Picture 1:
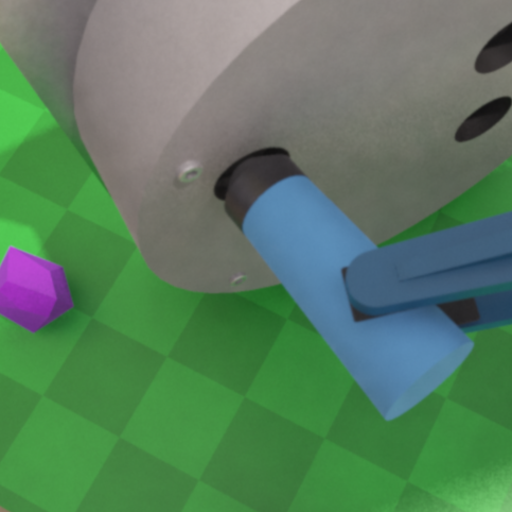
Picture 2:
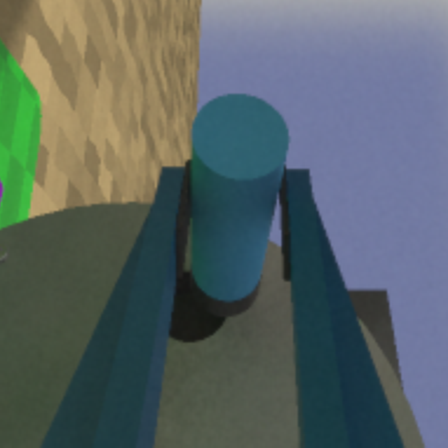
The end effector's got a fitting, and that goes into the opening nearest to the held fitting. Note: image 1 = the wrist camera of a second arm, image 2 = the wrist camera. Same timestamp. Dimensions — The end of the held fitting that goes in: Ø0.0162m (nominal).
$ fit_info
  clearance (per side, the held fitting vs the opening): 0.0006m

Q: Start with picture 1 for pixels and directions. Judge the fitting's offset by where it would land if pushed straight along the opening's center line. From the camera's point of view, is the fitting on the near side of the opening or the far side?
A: The near side.
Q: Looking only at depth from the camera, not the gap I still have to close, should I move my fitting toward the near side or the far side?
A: Toward the far side.
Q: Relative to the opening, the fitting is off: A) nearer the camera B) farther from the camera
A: A
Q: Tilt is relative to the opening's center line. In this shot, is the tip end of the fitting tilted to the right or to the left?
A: It's tilted to the left.
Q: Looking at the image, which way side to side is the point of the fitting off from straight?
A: Left
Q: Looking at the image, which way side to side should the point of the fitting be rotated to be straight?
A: Right
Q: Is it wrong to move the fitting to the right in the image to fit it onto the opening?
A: No
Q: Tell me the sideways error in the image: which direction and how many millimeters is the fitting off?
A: Left, 0.7 mm
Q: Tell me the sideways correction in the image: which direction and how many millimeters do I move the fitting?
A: Right, 0.7 mm
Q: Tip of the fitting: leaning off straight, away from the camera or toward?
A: Away
